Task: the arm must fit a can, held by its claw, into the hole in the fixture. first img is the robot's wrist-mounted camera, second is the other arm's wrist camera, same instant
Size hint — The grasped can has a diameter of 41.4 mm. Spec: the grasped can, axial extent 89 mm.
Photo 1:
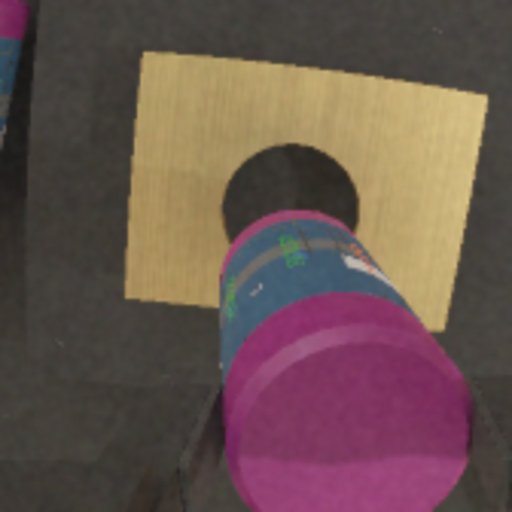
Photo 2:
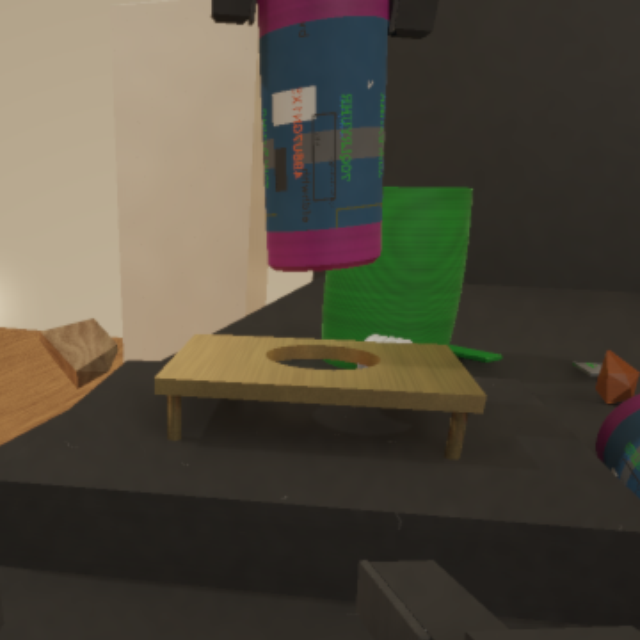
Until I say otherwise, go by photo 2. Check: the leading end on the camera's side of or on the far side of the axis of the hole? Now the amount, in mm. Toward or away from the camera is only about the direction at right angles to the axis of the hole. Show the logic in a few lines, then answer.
Leading end at [323, 264], hole at [322, 356]
Gap along the axis ≈ 31.1 mm
Pushed straight in, it lands at [315, 349]
Its miss has a component of 6.9 px away from the camera
Scale that way ≈ 0.55 px/mm
Offset = 6.9 / 0.55 = 12.5 mm
So: far side, 12.5 mm
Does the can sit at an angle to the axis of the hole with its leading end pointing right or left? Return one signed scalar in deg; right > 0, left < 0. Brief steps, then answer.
Leading end at [323, 264]
50 mm back along its center line: [322, 107]
If it were straight, that would be at [337, 106]
The difference has a component of 15.0 px left
At about 2.98 px/mm, that's 15.0 / 2.98 = 5.0 mm
Its back end leans asin(5.0 / 50) = 6° that way, so its leading end points right
So: 6
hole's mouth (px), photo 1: [290, 212]
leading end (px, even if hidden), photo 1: [295, 282]
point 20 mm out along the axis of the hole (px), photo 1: [290, 227]
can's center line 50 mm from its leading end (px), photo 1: [321, 355]
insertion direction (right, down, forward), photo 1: [-0.09, -0.38, 0.92]
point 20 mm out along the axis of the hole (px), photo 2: [327, 301]
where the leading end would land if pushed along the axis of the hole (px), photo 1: [294, 252]
